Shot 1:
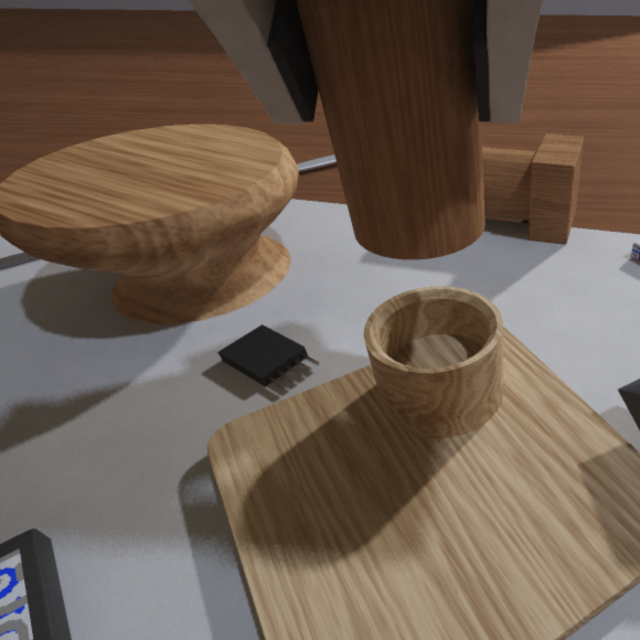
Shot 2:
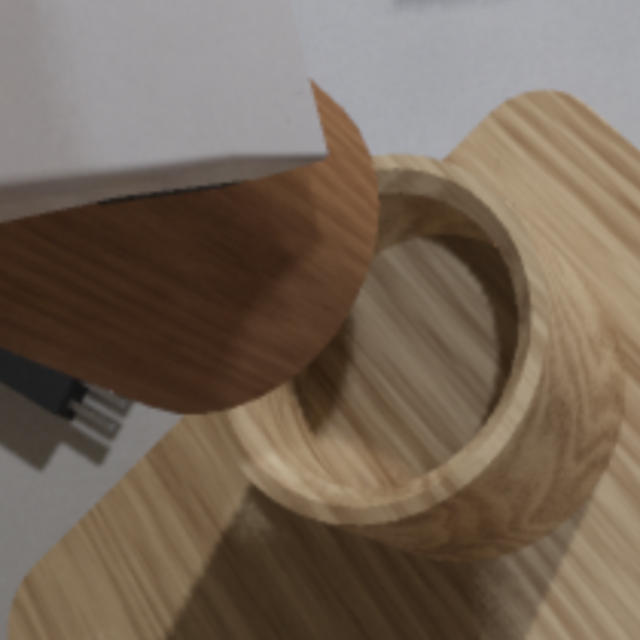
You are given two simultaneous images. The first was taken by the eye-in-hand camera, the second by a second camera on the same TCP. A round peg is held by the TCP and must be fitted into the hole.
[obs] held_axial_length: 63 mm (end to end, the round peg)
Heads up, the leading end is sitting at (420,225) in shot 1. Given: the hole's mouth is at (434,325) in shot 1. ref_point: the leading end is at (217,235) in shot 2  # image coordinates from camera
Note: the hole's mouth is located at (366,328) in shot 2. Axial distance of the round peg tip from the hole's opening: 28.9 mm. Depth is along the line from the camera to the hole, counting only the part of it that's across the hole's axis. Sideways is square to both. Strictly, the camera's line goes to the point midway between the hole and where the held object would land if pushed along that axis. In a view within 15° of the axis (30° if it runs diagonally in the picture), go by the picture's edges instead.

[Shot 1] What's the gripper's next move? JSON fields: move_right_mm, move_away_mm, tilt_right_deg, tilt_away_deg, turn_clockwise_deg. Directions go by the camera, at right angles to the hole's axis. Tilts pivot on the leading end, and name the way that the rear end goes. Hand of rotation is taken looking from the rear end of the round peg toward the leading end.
{"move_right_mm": 0.0, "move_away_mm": 0.0, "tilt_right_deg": 0, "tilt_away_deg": 0, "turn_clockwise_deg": 0}
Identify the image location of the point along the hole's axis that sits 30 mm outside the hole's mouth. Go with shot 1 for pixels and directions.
(419,220)
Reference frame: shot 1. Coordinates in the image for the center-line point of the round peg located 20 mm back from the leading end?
(407,131)
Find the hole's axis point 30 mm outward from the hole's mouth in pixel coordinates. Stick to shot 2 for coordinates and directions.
(210,230)
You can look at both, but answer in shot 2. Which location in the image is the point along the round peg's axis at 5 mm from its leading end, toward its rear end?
(184,214)
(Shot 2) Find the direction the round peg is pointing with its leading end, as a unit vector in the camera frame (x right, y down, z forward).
[0.47, 0.41, 0.78]
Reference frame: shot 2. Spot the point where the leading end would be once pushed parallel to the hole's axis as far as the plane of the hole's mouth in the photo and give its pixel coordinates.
(366,328)
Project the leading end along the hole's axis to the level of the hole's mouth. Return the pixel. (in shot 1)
(434,325)
